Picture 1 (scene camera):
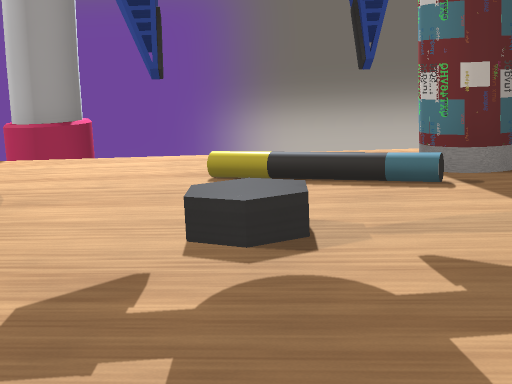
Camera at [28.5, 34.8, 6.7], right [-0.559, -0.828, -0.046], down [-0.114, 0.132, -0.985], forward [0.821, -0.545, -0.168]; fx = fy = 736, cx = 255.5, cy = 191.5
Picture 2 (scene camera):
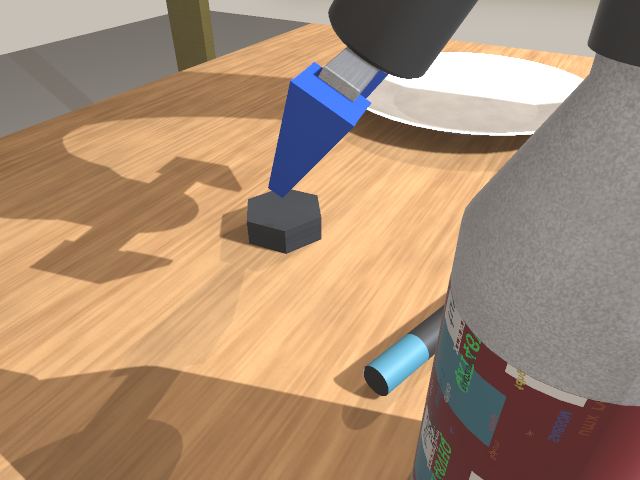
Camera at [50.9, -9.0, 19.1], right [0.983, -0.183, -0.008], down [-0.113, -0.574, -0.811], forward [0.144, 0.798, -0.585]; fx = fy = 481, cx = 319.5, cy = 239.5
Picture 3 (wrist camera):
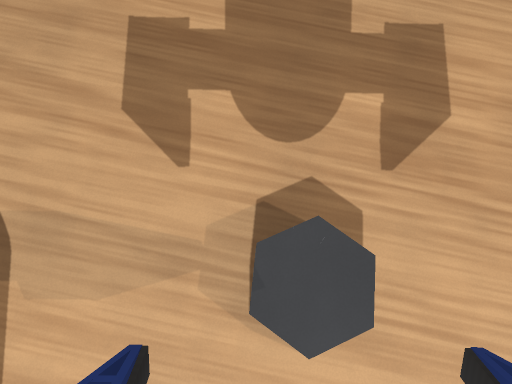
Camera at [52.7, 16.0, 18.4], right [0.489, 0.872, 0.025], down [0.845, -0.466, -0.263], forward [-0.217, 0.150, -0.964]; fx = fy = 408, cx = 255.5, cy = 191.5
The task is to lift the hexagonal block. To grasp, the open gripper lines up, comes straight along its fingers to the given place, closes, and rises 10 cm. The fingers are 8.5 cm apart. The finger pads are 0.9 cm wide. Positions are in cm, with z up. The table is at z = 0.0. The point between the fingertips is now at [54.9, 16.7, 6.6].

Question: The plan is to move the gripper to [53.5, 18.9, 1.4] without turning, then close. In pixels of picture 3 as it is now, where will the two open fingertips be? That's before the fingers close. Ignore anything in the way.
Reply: [212, 281] and [420, 284]

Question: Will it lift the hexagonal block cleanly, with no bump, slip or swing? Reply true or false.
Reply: true

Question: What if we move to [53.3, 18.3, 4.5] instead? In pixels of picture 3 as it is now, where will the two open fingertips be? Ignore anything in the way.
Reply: [185, 281] and [439, 284]
